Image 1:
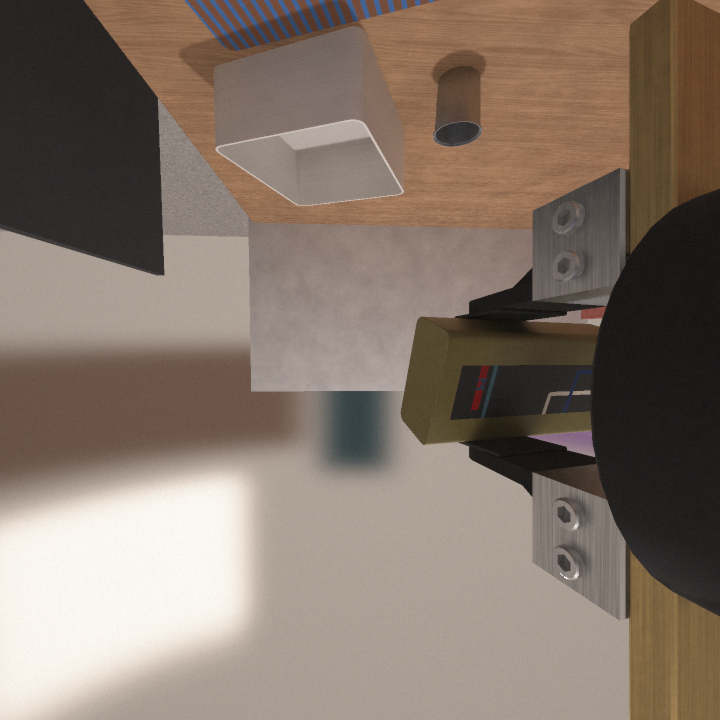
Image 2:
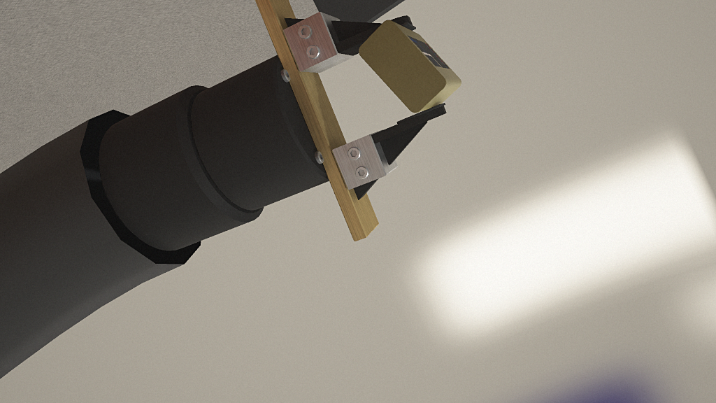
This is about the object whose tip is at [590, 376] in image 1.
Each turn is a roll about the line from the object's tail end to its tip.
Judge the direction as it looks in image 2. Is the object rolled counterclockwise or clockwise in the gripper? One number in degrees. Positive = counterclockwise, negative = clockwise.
21.0
